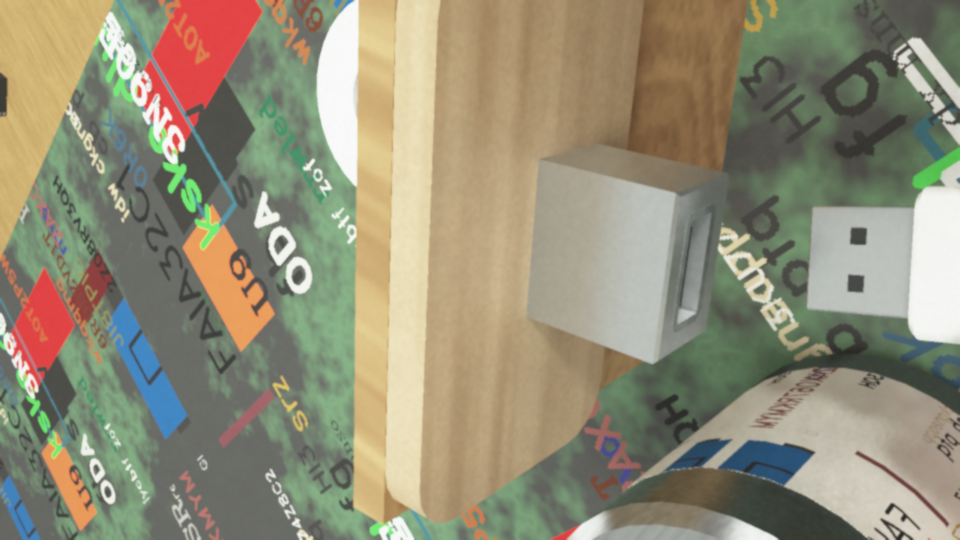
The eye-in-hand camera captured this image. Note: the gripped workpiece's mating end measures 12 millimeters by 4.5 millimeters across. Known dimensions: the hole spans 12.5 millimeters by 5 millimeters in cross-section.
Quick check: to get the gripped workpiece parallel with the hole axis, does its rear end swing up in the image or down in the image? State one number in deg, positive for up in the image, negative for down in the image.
-11
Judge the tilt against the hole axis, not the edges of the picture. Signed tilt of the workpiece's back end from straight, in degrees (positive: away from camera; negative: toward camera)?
-8°
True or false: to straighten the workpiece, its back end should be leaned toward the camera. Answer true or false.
false
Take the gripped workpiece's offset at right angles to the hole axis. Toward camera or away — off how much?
11.7 mm away from the camera.
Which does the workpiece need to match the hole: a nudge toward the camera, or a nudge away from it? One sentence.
It needs a nudge toward the camera.
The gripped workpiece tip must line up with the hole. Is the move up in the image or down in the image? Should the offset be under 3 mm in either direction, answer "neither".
Down
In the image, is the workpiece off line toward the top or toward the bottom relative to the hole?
Toward the top
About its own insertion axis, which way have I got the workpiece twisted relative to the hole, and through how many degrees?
Clockwise, through 14 degrees.
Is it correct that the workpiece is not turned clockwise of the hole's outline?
No
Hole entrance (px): (693,268)
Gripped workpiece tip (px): (816,257)
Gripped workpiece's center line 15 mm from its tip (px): (953,264)
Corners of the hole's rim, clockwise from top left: (691,220), (711,211), (696,312), (676,324)
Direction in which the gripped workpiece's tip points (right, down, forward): [-0.72, -0.05, 0.70]
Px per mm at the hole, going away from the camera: 3.5
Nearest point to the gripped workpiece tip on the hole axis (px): (771,291)
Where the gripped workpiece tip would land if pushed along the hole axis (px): (742,238)
